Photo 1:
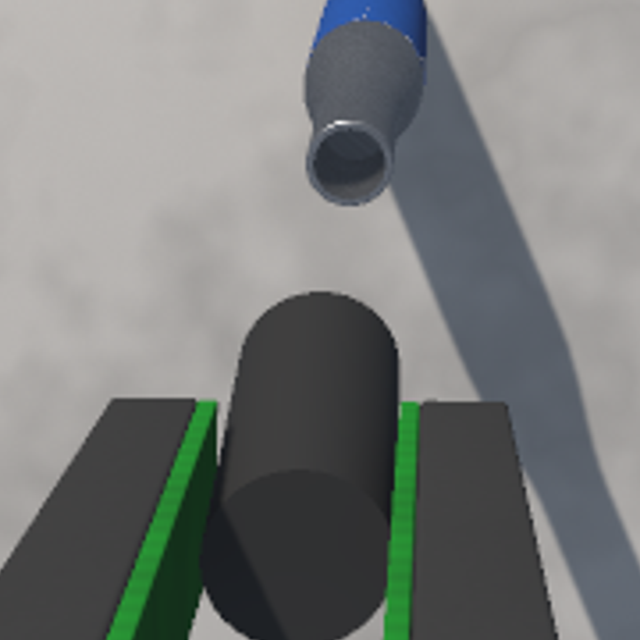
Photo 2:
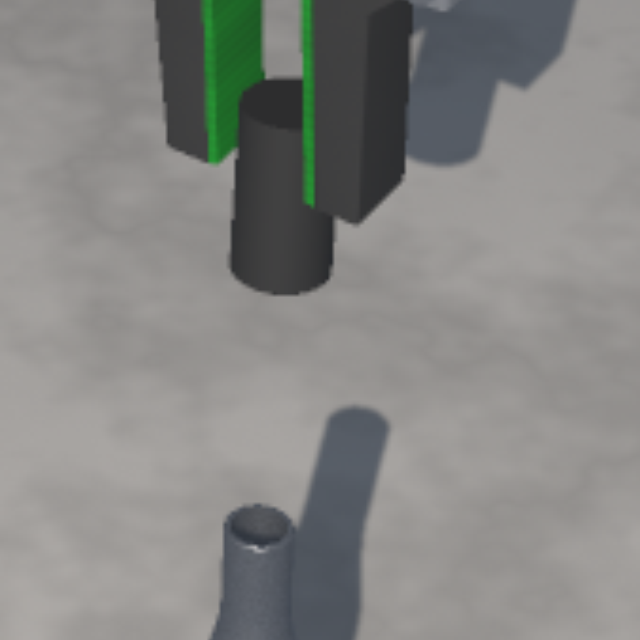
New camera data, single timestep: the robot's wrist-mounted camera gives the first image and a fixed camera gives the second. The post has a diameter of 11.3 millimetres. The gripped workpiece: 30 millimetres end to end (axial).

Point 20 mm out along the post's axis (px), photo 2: (263, 428)
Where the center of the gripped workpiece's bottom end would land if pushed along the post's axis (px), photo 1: (350, 186)
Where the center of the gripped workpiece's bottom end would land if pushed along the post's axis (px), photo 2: (268, 516)
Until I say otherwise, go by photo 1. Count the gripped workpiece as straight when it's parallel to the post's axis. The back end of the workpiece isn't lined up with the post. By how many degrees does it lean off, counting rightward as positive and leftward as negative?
+2°
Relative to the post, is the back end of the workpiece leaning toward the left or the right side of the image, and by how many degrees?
Toward the right side, 2 degrees
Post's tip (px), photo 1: (349, 164)
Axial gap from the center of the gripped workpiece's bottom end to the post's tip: 4.9 cm
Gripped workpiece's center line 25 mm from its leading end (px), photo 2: (290, 129)
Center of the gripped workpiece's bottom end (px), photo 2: (280, 268)
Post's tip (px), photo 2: (259, 526)
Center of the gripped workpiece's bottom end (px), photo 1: (319, 365)
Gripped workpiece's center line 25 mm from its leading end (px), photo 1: (301, 524)
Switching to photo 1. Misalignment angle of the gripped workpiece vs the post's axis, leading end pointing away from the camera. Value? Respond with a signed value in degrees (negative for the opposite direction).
-4
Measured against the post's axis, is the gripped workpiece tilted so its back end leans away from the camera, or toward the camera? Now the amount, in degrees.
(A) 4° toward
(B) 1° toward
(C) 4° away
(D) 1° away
C
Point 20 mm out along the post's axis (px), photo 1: (339, 223)
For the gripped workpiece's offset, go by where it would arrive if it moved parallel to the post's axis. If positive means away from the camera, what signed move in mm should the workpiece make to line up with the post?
-3 mm
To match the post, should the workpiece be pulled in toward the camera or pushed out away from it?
Pulled in
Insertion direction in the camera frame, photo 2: [0.02, 0.85, 0.52]
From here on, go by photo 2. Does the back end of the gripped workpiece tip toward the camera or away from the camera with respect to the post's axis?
Away
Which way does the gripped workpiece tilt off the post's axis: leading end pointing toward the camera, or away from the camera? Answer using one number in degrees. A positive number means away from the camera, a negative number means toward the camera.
-4
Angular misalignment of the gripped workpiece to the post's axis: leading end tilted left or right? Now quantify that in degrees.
Left, 1°
